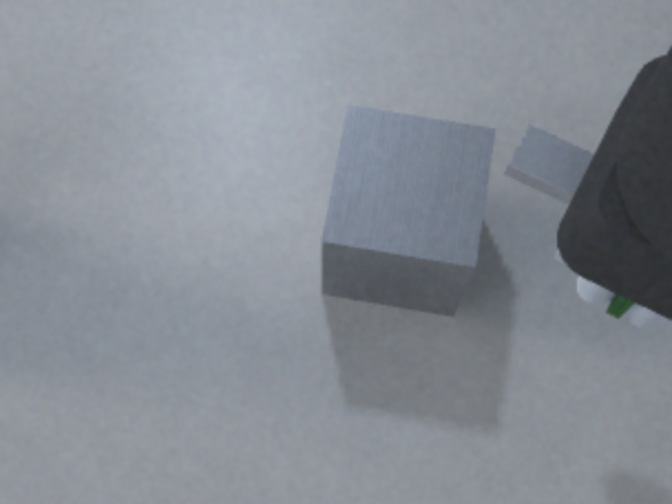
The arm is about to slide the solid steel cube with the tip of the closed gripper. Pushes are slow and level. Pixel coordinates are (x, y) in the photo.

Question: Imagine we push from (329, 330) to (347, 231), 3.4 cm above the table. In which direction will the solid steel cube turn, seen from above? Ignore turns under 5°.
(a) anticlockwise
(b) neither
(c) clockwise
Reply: c
